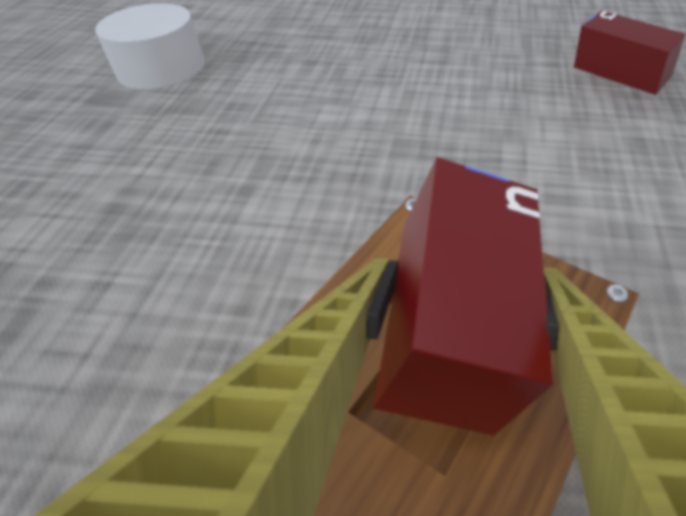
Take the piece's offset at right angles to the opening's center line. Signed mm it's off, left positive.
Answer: 1.9 mm

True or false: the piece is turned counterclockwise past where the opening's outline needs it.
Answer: True

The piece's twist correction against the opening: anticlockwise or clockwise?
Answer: The twist correction is clockwise.

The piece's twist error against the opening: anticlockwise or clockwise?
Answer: The twist error is anticlockwise.

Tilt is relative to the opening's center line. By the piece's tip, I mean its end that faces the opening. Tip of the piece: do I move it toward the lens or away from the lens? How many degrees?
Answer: Toward the lens, 3°

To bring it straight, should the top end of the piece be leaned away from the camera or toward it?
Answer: Lean it 3 degrees away from the camera.

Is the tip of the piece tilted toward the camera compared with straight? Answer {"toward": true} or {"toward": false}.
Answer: {"toward": false}

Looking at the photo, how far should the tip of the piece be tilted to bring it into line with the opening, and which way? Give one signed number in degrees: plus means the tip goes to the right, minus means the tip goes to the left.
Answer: 20°
